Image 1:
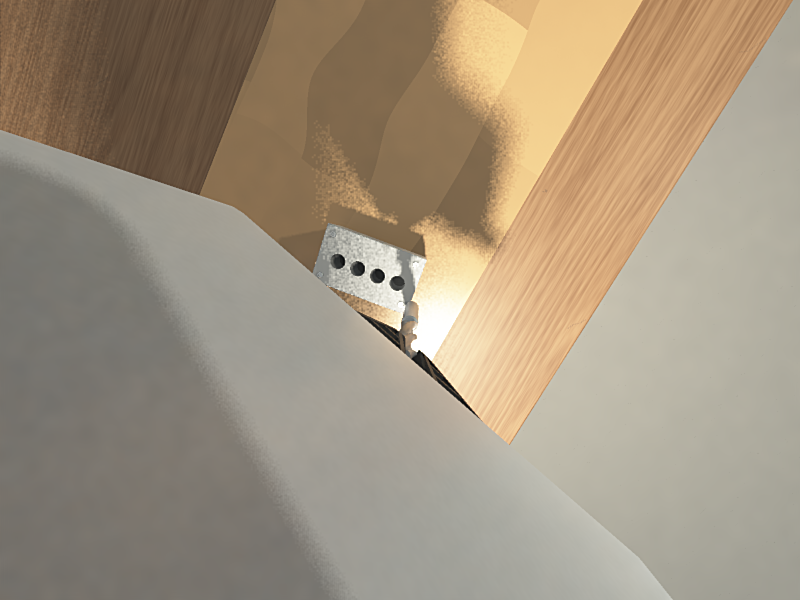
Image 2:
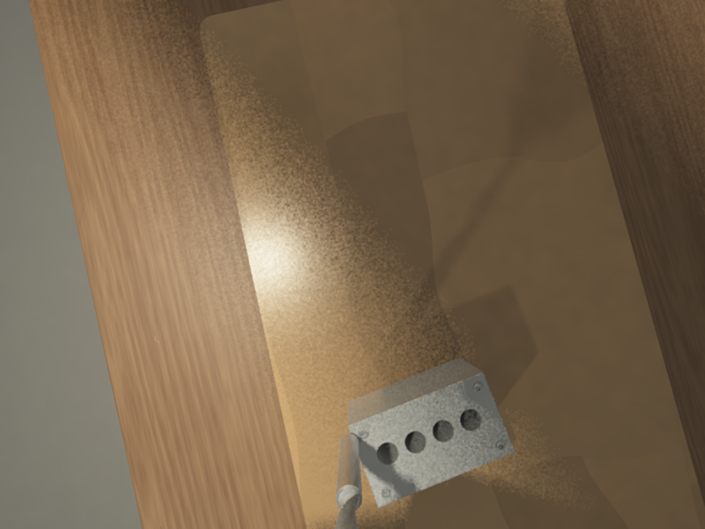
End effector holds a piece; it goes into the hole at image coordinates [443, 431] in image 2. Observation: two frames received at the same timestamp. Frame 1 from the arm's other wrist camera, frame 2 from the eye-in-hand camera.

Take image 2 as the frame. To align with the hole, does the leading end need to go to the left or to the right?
Right

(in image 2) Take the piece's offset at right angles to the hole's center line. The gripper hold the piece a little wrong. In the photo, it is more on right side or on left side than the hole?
Left side
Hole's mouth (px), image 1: (357, 268)
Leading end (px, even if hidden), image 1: (411, 307)
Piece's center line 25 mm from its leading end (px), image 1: (410, 315)
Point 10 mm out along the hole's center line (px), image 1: (354, 269)
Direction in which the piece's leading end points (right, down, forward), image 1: [0.07, -0.17, 0.98]
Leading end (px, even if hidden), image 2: (349, 442)
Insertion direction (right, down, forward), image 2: [-0.01, 0.06, 1.00]
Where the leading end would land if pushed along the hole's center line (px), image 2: (349, 441)
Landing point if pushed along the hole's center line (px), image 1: (412, 307)
